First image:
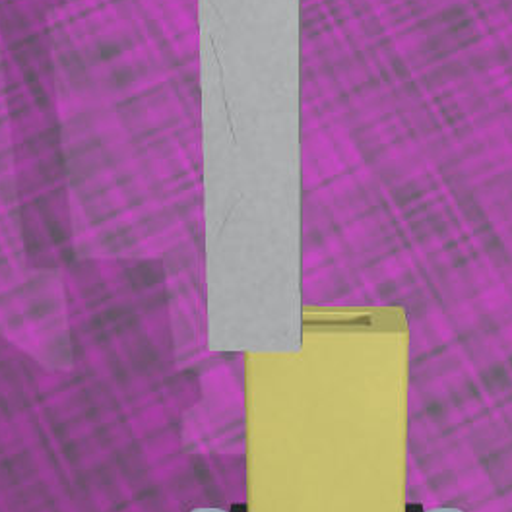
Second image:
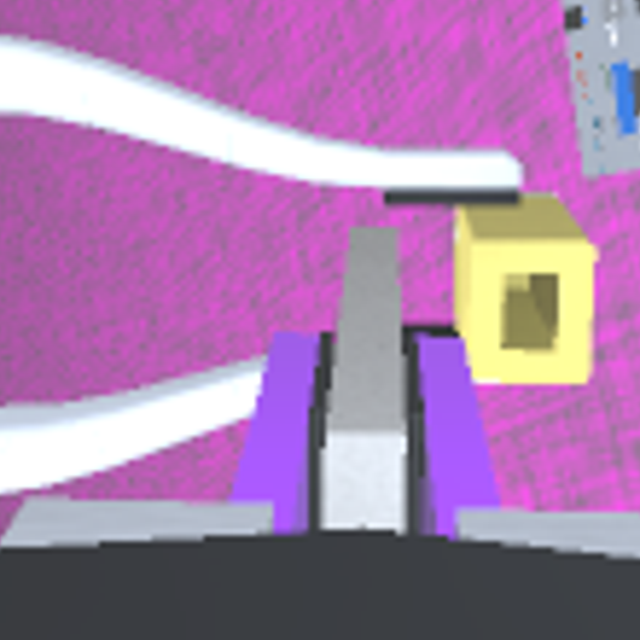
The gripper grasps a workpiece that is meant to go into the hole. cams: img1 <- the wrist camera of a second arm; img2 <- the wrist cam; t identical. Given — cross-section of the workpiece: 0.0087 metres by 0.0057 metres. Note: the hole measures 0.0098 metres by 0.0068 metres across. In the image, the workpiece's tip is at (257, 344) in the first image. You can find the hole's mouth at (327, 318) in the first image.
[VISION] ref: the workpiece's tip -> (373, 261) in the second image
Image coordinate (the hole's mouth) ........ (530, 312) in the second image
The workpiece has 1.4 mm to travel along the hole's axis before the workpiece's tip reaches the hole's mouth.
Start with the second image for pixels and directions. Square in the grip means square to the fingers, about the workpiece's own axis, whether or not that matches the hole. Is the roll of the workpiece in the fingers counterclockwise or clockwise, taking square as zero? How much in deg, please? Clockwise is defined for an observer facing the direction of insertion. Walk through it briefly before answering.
Across its tip, its midline runs from (350, 261) to (396, 262)
Square in the fingers, that would run from (350, 261) to (396, 262)
So it's rolled about 0°
Answer: 0°
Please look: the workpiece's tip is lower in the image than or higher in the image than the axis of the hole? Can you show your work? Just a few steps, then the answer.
Tip at (373, 261), hole at (530, 312)
Gap along the axis ≈ 1.4 mm
Pushed straight in, it lands at (373, 259)
Its miss has a component of 52.7 px up in the image
Scale that way ≈ 7.9 px/mm
Offset = 52.7 / 7.9 = 6.7 mm
Answer: Higher
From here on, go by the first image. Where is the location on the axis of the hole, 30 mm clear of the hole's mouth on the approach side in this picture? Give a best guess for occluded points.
(327, 43)
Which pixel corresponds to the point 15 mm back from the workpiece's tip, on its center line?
(254, 187)
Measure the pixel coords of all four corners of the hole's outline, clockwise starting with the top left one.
(286, 312), (369, 312), (370, 324), (282, 324)
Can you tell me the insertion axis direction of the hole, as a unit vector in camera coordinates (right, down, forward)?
[0.00, 0.96, 0.27]
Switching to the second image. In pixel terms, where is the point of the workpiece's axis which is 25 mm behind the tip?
(371, 311)
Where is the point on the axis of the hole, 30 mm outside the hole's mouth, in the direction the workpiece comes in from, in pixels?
(560, 383)
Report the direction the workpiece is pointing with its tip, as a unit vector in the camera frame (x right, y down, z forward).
[0.04, -0.20, 0.98]
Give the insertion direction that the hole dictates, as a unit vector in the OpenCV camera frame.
[0.03, -0.20, 0.98]
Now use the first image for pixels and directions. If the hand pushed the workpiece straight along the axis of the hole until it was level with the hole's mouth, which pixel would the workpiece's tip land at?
(257, 358)
